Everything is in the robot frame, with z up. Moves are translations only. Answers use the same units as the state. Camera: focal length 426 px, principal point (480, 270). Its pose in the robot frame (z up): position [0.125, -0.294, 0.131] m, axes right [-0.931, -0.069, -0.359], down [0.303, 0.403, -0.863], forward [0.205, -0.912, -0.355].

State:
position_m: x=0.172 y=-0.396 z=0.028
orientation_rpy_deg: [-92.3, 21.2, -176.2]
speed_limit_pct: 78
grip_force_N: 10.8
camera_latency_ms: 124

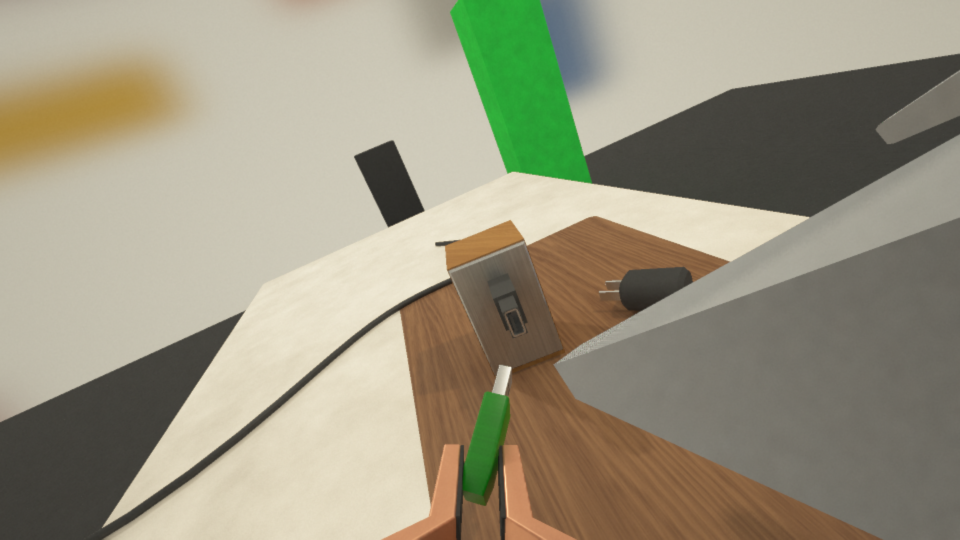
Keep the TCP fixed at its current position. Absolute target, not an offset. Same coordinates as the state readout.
x=0.172 y=-0.396 z=0.028
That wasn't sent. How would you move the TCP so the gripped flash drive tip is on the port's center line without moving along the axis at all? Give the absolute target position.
x=0.163 y=-0.398 z=0.021
